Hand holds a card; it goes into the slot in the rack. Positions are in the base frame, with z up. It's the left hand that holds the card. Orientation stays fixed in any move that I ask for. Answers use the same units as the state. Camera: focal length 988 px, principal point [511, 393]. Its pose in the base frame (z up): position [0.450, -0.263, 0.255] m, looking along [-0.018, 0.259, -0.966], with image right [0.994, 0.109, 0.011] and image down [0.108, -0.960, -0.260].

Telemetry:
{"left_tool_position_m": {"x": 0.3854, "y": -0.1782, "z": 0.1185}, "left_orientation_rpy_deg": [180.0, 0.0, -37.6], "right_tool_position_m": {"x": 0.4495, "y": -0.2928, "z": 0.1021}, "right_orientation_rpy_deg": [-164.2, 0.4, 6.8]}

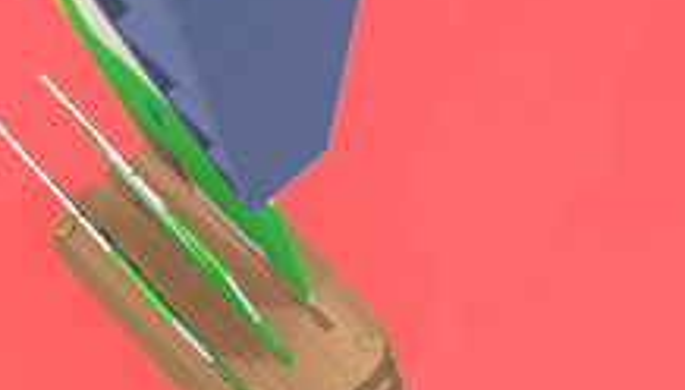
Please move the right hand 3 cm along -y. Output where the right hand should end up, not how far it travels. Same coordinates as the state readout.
{"x": 0.4495, "y": -0.3228, "z": 0.1021}

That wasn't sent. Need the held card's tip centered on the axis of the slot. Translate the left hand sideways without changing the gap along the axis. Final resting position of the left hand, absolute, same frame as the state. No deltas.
{"x": 0.3898, "y": -0.1810, "z": 0.1185}

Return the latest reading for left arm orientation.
[180.0, 0.0, -37.6]
